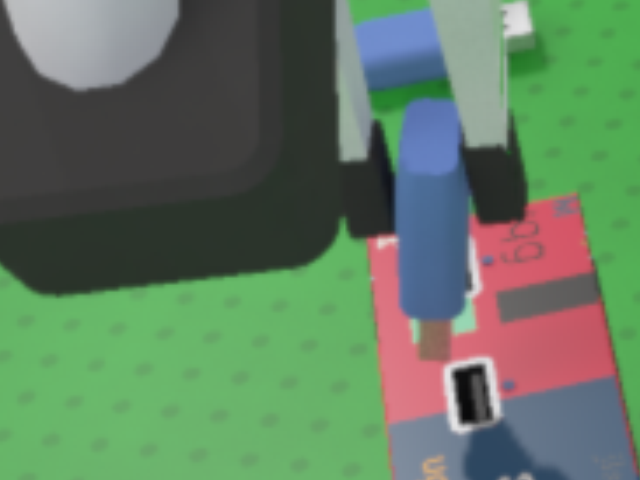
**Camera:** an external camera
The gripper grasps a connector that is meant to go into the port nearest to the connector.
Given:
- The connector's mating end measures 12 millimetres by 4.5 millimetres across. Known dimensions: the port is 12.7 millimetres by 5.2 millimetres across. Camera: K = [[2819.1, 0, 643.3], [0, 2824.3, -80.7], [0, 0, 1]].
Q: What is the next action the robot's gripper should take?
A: Swing the connector's tail end 8° left and 11° away from the camera, pivoting on its leading end. Turn it 10° counterclockwise, as seen from its tail end. Move the connector 2.7 mm right and 1.9 mm towards the camera. Then slide it straight in.
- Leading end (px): (436, 329)
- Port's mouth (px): (472, 394)
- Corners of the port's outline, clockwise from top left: (450, 369), (485, 361), (494, 420), (458, 427)
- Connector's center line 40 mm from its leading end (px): (431, 140)
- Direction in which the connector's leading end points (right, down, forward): [-0.03, 0.73, 0.68]
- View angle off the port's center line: 48°
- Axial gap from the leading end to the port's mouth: 12.0 mm
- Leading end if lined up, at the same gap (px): (457, 333)
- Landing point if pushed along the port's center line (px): (452, 390)
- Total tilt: 14°
